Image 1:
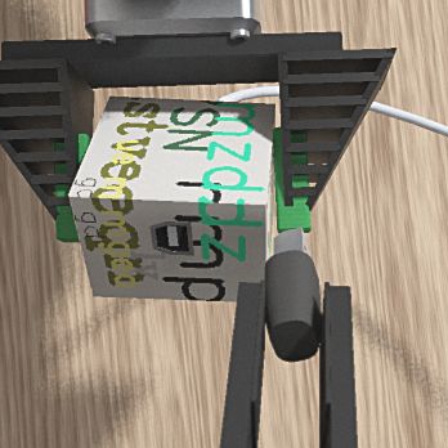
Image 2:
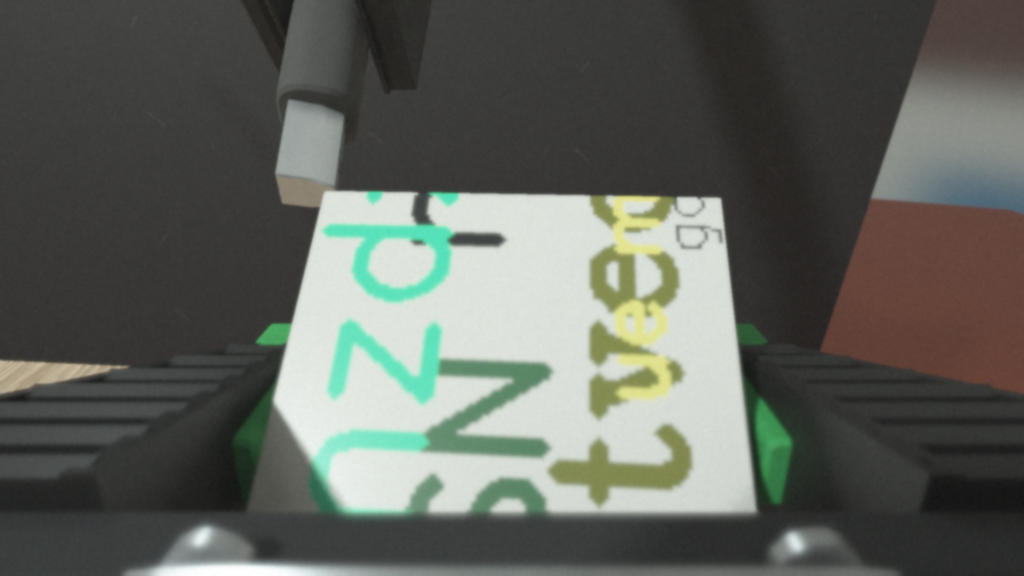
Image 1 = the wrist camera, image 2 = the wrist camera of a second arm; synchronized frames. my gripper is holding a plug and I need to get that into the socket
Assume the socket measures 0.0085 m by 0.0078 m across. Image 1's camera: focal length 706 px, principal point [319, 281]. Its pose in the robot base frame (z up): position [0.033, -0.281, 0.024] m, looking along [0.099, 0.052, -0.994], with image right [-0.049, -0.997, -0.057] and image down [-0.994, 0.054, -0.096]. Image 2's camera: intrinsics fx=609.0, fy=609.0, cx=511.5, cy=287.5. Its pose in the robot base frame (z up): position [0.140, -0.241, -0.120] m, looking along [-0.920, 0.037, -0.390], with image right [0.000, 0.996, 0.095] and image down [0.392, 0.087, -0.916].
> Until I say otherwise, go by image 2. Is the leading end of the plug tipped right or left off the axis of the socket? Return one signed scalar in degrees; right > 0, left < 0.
3.9
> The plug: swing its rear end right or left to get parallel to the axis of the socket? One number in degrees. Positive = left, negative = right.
-3.9
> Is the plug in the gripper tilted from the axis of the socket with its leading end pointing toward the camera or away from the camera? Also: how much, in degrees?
Away, 5.2°
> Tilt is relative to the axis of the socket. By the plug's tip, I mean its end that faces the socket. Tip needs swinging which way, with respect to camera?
Toward the camera.
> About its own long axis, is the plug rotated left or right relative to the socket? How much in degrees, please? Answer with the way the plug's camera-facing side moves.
Right, 17.2°
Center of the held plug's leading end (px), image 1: [291, 243]
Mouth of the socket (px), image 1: [172, 238]
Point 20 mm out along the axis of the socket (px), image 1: [158, 296]
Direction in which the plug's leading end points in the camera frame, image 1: [-0.05, -0.62, 0.79]
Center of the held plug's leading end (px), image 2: [307, 193]
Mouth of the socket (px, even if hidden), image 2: [522, 245]
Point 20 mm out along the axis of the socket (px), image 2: [529, 130]
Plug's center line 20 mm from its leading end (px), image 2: [325, 74]
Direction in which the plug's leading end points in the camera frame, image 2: [-0.01, 0.93, -0.36]
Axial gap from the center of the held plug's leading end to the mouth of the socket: 5 mm
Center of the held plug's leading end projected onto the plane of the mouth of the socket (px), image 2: [299, 223]
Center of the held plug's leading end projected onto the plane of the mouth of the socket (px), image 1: [292, 230]
